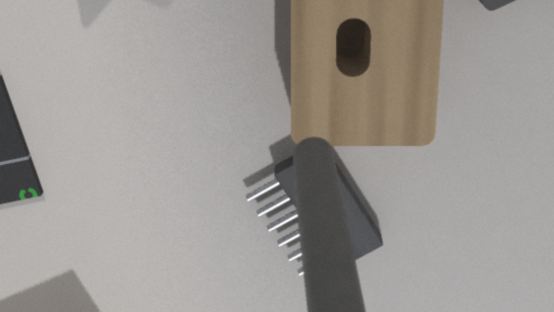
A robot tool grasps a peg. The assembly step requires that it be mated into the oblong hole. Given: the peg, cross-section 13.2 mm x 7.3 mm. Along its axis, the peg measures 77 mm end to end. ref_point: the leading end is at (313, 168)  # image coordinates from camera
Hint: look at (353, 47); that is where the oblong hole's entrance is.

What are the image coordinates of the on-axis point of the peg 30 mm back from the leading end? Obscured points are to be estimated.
(328, 265)

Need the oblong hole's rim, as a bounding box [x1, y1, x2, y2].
[335, 18, 370, 76]

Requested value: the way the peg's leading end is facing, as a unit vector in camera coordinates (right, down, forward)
[-0.11, -0.43, 0.90]

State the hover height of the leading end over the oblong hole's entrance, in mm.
40 mm

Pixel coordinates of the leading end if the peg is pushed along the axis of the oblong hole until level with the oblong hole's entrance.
(309, 97)

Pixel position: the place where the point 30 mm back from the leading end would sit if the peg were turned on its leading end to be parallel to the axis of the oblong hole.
(317, 249)

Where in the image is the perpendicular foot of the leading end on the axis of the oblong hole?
(368, 108)

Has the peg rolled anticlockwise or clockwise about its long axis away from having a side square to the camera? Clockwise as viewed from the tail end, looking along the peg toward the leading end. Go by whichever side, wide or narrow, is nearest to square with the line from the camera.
Clockwise

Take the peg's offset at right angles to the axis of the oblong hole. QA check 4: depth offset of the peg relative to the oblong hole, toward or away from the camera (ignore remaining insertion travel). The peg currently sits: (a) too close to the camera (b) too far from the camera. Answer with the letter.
b

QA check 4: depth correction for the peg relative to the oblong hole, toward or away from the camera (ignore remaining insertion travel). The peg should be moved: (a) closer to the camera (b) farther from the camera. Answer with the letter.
a

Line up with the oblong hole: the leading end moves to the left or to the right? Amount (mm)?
Right, 11 mm

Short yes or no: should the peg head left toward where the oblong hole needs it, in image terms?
No

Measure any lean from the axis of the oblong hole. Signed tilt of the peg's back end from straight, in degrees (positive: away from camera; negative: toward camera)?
+6°

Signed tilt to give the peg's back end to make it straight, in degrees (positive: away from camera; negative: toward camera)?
-6°

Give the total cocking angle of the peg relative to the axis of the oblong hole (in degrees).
6°
